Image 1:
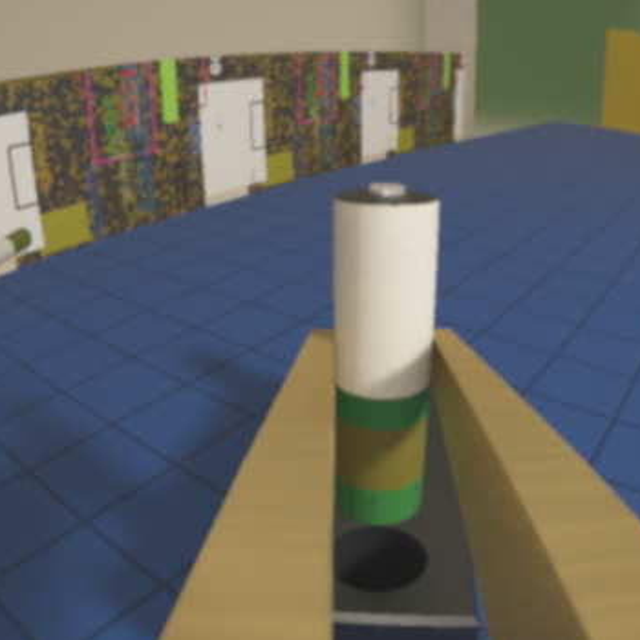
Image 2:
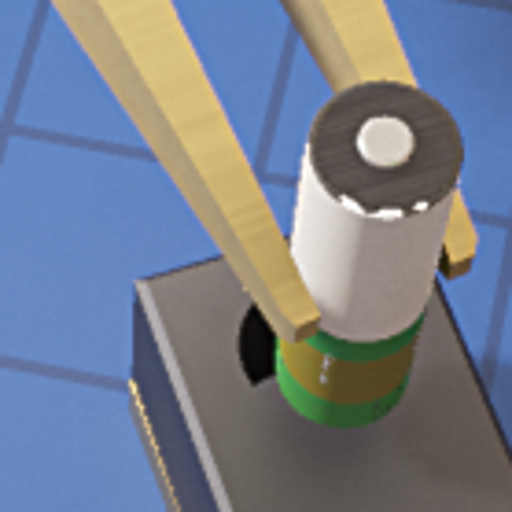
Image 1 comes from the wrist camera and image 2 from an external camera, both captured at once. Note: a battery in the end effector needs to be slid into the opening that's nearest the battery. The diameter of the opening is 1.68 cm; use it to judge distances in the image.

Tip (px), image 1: (377, 500)
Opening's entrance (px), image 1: (376, 557)
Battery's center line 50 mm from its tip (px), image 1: (386, 194)
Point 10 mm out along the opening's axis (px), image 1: (379, 509)
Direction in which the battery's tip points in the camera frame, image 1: [0.00, 0.93, 0.36]
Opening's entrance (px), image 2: (313, 345)
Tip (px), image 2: (342, 367)
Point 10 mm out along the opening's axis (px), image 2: (320, 307)
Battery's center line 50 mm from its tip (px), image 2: (385, 146)
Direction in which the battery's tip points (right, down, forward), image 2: [-0.02, 0.46, 0.89]
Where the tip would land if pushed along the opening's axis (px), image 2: (337, 394)
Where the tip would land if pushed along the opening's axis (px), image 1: (376, 533)

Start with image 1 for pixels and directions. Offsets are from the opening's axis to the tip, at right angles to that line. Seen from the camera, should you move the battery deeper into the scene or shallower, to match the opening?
Shallower

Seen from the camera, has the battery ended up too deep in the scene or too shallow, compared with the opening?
Too deep

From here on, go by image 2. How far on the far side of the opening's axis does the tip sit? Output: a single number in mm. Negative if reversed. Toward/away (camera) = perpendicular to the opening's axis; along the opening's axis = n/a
-5

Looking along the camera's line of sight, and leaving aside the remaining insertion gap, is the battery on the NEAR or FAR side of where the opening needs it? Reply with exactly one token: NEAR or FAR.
NEAR
